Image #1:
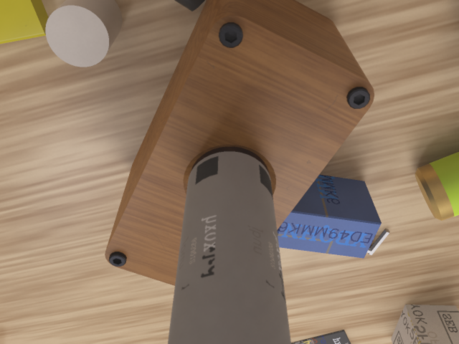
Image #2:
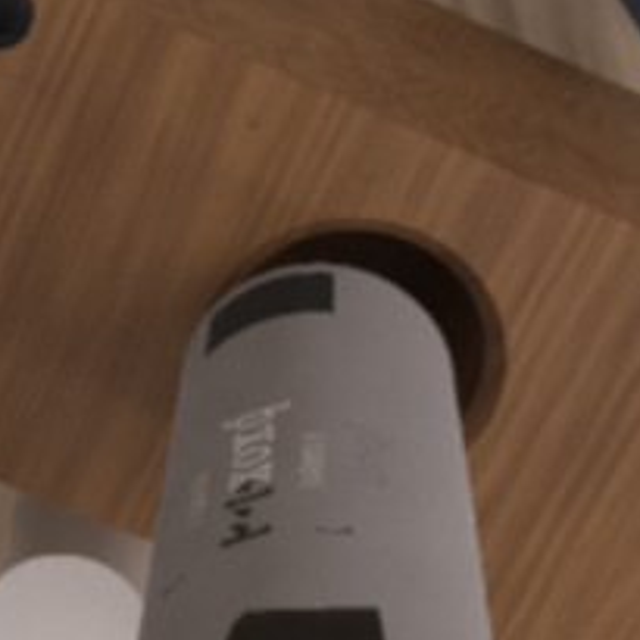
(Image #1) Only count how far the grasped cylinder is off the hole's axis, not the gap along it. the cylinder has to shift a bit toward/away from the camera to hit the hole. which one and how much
away, 3.6 mm
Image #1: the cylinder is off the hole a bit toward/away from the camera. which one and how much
toward, 3.6 mm
